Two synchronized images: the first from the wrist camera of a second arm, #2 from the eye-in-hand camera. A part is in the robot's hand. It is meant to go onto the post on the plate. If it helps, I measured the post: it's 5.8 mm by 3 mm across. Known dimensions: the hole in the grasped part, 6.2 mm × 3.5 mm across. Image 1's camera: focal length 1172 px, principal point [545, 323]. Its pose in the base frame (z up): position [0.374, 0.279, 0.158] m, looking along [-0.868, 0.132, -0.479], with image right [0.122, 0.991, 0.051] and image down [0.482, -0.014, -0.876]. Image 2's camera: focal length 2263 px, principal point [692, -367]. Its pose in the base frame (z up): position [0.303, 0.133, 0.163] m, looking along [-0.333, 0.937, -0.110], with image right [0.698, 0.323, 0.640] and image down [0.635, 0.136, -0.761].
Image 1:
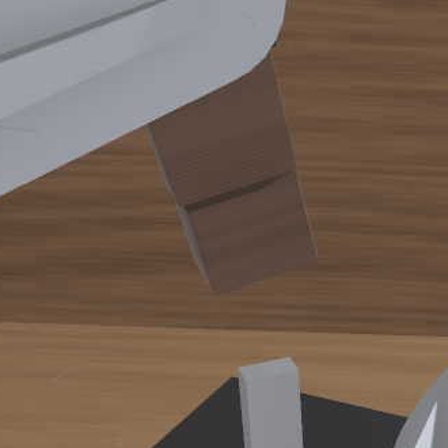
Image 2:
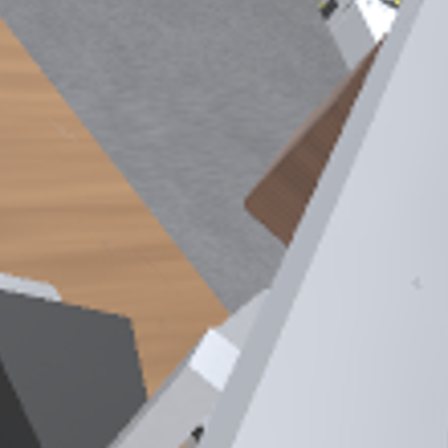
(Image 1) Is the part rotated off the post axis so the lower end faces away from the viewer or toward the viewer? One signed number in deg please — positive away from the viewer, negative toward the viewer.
4.7
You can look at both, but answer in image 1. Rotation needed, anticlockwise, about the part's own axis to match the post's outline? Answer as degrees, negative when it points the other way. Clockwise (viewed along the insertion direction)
1.1
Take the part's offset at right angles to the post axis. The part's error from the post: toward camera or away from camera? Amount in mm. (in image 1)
Away from camera, 1.3 mm.
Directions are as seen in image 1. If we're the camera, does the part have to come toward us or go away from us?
toward us
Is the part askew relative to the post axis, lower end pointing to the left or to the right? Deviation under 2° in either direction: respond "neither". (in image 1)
Right
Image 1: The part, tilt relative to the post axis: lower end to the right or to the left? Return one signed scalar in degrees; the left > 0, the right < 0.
-10.2
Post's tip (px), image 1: [268, 368]
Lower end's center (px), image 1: [256, 261]
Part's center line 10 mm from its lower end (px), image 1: [232, 176]
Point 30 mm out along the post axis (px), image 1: [248, 99]
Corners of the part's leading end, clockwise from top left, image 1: [194, 261], [295, 227], [320, 261], [215, 298]
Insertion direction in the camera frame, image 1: [-0.05, 0.88, 0.48]
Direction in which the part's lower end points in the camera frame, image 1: [0.10, 0.81, 0.58]
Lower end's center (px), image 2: [319, 208]
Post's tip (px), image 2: [217, 359]
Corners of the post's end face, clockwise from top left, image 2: [210, 326], [246, 355], [224, 394], [187, 364]
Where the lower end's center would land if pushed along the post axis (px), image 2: [201, 347]
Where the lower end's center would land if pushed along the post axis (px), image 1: [264, 362]
